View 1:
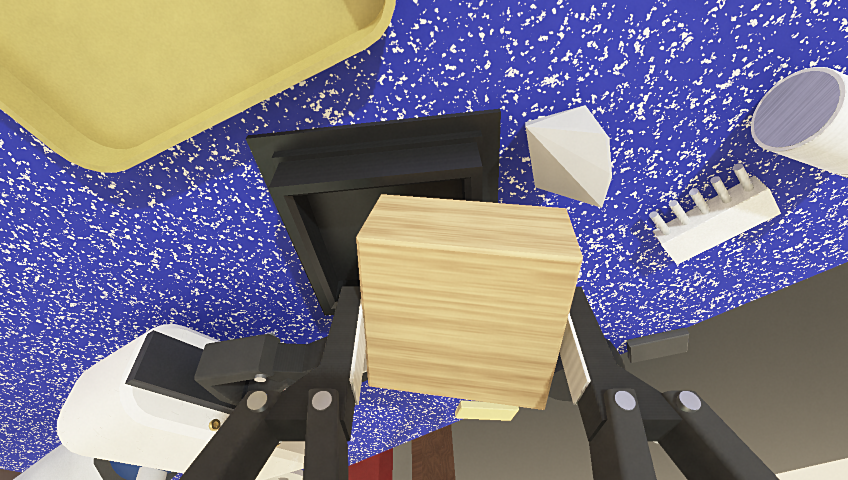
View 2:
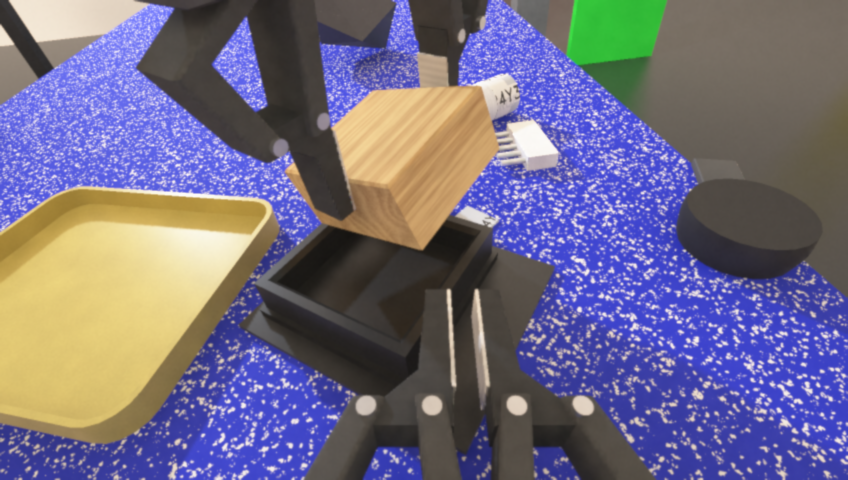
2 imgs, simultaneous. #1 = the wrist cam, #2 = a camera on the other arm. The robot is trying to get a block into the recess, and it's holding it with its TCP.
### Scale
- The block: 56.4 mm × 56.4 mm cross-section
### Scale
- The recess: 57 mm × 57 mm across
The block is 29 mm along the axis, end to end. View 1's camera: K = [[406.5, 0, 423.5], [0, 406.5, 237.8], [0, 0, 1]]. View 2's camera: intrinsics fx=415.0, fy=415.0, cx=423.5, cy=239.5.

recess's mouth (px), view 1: (390, 252)
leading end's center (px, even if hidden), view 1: (465, 274)
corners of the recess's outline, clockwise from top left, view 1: (291, 199), (464, 182), (468, 294), (334, 305)
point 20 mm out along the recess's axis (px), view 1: (389, 294)
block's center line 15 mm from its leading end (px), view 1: (462, 302)
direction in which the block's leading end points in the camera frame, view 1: [0.15, -0.50, 0.85]
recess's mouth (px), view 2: (378, 254)
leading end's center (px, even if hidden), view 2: (408, 188)
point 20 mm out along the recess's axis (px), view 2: (370, 215)
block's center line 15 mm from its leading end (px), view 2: (394, 159)
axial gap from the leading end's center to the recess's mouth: 14.5 mm
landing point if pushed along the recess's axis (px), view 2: (411, 215)
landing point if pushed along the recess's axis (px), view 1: (461, 245)
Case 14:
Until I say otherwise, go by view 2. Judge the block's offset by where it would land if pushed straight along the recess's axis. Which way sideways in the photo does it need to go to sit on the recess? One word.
left
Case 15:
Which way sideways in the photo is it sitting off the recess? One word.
right
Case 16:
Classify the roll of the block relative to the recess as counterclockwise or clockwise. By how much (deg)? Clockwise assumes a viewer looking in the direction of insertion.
6° clockwise
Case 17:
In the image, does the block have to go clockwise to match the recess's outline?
No.
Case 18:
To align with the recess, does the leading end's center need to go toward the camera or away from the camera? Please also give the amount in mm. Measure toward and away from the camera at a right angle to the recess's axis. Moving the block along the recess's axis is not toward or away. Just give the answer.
20.8 mm toward
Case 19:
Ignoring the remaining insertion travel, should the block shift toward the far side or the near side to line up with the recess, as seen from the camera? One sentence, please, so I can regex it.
It should shift toward the near side.
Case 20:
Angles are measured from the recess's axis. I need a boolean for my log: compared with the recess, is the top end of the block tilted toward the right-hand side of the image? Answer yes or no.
no
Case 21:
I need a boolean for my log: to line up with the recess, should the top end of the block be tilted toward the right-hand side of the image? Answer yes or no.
yes
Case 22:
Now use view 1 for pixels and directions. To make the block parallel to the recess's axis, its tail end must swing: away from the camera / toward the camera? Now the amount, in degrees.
13° away
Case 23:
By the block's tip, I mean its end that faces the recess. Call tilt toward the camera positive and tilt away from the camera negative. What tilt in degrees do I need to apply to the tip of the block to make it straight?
+13°
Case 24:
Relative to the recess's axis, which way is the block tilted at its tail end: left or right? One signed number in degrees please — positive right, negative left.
-10
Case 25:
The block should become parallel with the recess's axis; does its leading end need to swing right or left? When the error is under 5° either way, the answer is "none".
left
